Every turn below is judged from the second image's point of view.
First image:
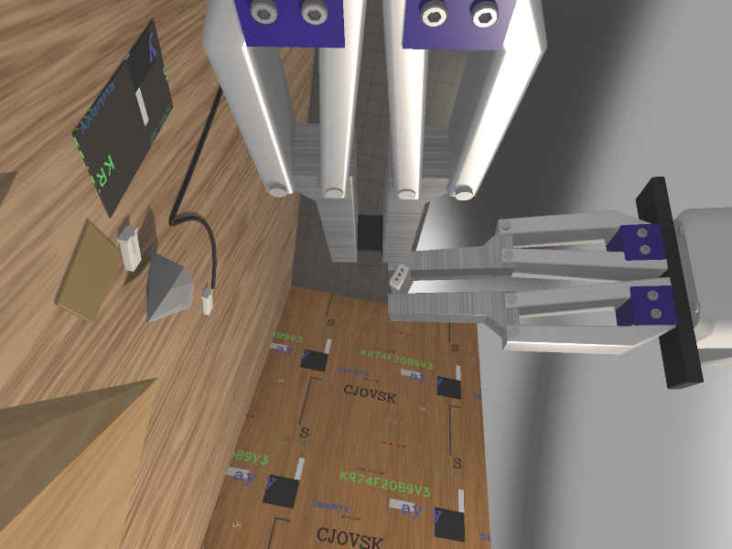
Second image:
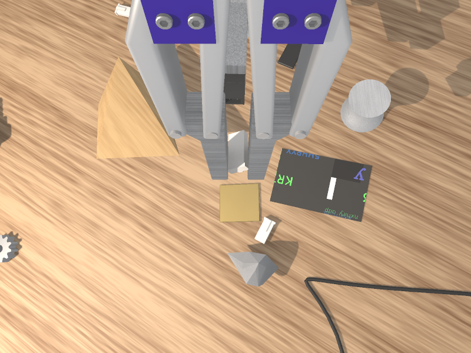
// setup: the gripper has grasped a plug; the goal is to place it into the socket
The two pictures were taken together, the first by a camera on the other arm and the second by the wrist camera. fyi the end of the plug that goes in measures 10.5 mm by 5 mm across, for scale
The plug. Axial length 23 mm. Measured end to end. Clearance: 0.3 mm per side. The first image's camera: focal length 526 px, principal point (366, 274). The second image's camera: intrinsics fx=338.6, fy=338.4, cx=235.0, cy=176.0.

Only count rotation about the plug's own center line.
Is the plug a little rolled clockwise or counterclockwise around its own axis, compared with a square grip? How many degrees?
31° counterclockwise
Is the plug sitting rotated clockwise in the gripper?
no
